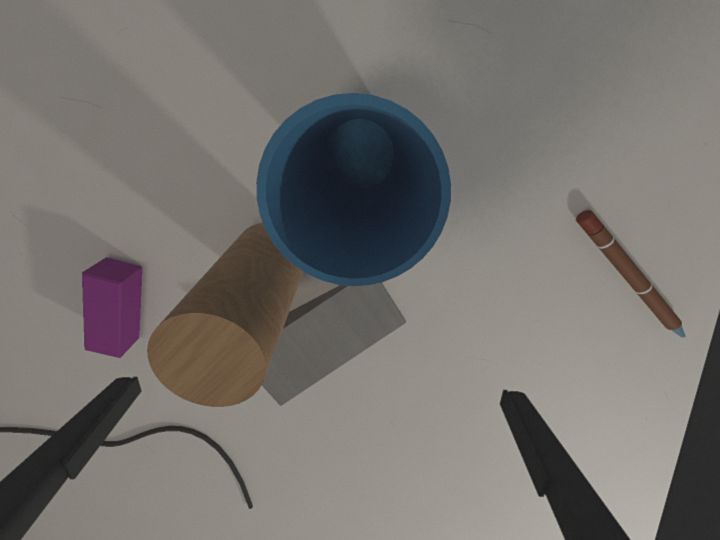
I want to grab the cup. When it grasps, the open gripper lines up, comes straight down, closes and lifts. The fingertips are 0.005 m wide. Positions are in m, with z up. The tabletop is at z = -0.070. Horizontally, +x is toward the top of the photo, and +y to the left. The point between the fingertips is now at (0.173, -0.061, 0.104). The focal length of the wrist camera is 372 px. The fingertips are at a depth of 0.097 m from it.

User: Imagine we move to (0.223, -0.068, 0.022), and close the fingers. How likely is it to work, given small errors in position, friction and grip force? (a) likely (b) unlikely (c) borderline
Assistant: a

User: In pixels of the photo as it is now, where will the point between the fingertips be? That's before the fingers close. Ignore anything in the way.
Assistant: (356, 148)

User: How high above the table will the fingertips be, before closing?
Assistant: 0.092 m
